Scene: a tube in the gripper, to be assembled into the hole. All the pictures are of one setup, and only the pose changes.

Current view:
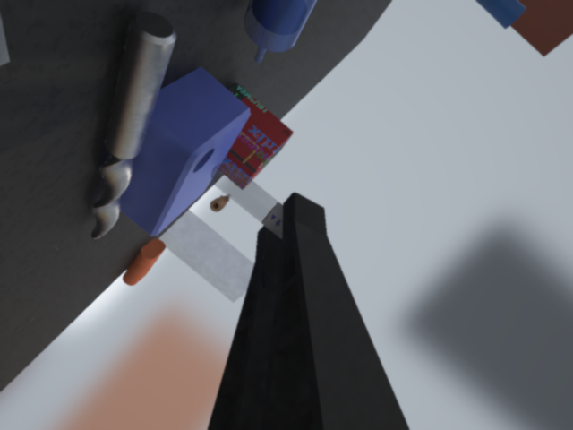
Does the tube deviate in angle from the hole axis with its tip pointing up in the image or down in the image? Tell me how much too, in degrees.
down, 1°

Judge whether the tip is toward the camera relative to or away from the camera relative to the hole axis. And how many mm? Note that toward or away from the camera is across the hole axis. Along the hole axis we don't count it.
toward, 1 mm

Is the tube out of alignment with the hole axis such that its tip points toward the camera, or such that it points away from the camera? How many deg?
toward, 2°

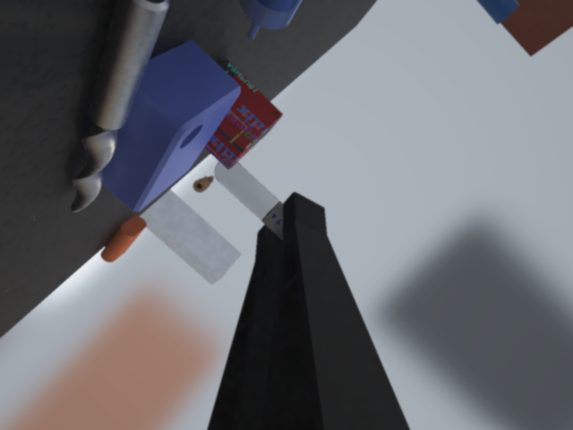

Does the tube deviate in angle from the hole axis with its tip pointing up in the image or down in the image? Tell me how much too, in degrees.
0°

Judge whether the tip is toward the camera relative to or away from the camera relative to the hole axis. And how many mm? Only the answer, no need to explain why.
0 mm

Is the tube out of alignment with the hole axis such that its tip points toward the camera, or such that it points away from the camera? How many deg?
0°

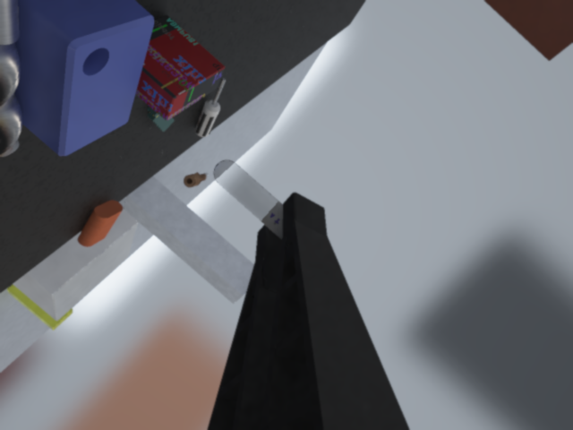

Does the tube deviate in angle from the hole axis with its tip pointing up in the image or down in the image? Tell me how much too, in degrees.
0°

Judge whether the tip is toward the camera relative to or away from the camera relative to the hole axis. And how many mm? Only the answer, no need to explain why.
away, 5 mm

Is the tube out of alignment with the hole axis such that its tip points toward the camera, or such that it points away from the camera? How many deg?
0°

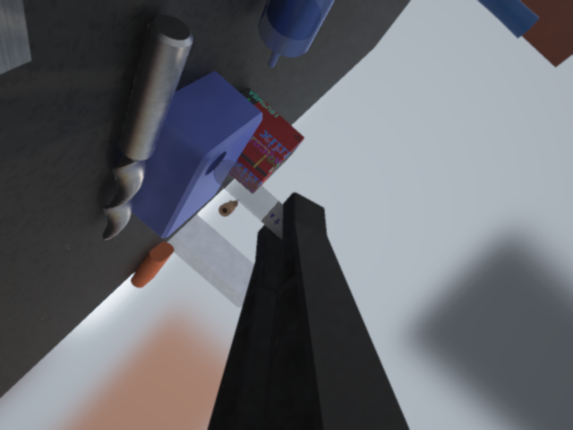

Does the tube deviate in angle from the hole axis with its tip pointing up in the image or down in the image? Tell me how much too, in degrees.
0°

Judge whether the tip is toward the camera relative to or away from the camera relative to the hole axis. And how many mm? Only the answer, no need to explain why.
0 mm

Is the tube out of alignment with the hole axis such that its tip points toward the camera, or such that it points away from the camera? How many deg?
0°

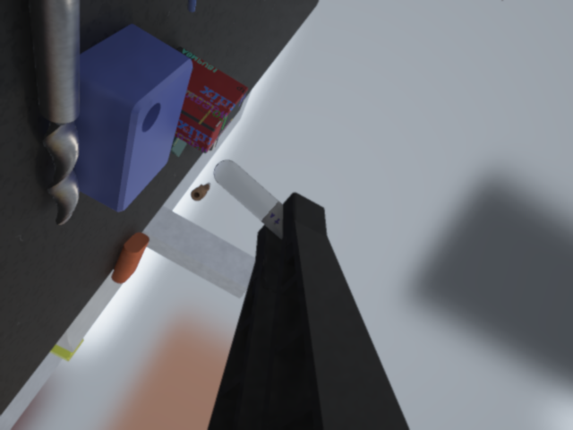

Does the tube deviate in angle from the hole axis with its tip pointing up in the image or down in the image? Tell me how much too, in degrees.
up, 11°

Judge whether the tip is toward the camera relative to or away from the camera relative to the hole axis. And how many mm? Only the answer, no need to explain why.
away, 4 mm

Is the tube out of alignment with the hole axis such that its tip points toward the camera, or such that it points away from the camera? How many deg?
away, 3°

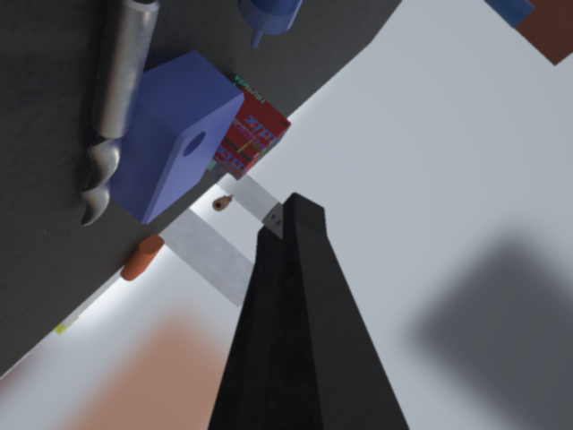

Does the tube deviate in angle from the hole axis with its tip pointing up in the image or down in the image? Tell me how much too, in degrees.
down, 1°

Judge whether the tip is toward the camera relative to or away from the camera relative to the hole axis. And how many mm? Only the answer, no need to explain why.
away, 2 mm

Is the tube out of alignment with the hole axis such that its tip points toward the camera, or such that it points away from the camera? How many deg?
toward, 4°

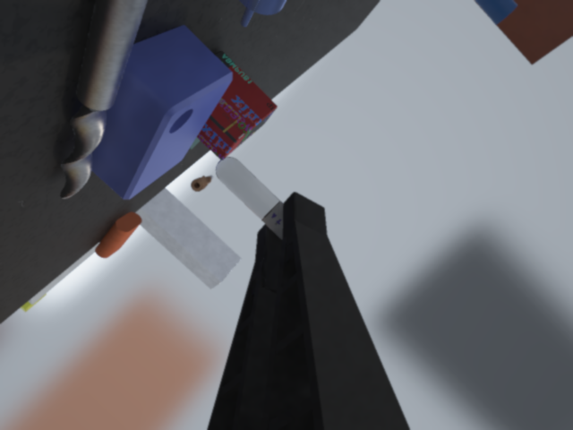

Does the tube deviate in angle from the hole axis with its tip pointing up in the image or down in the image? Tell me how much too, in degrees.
0°

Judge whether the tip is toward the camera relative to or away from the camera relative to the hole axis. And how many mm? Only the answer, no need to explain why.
away, 1 mm

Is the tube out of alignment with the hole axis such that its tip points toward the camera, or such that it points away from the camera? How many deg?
0°

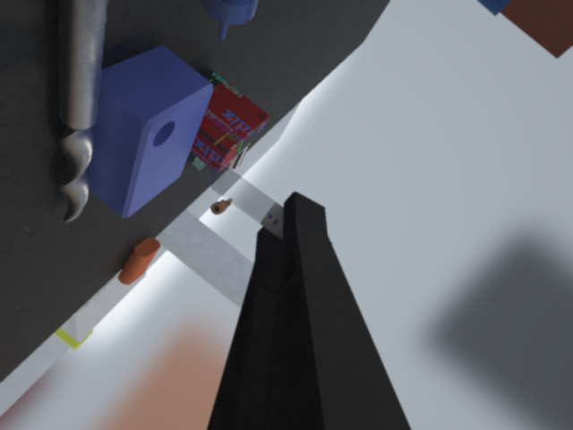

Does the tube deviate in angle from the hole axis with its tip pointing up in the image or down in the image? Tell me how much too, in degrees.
down, 3°

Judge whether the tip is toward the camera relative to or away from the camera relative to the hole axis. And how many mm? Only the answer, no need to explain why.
away, 3 mm

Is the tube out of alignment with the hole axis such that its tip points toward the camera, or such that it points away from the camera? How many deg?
away, 2°
